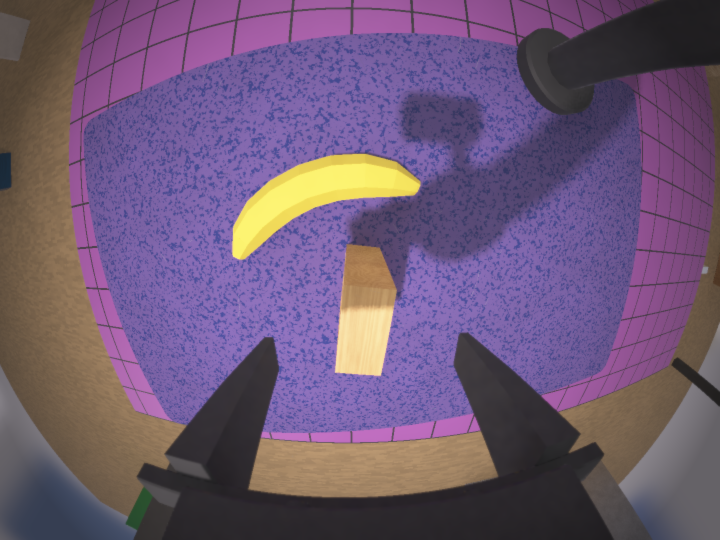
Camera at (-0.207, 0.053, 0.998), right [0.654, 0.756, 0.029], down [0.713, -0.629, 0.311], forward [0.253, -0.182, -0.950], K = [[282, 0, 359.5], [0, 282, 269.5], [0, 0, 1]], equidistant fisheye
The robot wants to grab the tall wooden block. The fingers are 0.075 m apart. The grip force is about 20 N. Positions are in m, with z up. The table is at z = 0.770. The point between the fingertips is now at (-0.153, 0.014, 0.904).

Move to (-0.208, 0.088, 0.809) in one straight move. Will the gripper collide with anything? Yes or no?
No
